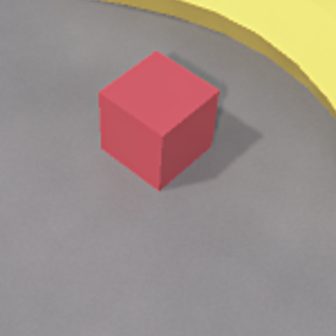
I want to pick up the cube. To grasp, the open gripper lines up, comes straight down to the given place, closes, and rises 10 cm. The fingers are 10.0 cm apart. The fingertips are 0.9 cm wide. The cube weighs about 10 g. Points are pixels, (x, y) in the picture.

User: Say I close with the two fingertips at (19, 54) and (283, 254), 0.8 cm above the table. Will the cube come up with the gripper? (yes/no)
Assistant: yes
